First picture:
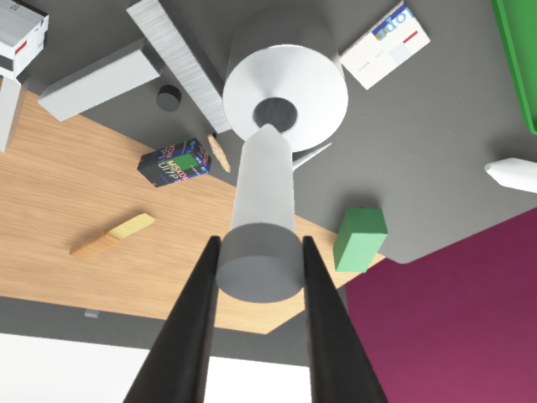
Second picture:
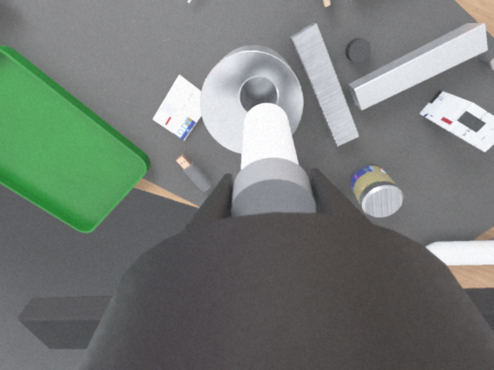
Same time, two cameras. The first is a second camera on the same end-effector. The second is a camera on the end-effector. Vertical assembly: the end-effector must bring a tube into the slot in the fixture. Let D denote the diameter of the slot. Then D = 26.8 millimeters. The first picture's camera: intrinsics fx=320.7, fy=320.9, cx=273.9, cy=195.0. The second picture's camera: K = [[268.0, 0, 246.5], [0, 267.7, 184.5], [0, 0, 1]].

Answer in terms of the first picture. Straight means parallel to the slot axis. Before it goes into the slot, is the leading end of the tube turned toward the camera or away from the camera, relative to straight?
away
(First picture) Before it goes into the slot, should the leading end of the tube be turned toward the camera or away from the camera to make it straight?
toward
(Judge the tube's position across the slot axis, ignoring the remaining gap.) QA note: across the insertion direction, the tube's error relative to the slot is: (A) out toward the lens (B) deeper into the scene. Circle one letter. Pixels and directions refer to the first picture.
A
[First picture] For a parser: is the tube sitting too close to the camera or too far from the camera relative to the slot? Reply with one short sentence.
It is too close to the camera.
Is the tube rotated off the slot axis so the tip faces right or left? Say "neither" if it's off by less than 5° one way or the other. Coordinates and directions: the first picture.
neither
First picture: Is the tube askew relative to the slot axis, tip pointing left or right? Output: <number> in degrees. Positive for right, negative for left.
0.9
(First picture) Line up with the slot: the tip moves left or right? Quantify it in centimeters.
0.41 cm right
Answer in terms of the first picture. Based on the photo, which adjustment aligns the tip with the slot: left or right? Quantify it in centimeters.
0.41 cm right
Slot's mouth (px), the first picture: (275, 117)
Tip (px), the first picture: (268, 128)
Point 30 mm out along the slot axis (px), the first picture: (275, 150)
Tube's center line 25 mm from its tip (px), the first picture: (266, 155)
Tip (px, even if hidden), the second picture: (264, 109)
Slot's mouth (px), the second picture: (258, 97)
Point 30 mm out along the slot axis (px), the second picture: (257, 108)
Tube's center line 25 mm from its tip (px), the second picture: (266, 125)
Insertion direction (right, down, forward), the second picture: [0.05, -0.52, 0.85]
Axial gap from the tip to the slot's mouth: 1.64 cm
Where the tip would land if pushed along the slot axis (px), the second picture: (264, 102)
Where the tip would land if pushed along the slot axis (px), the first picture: (268, 111)
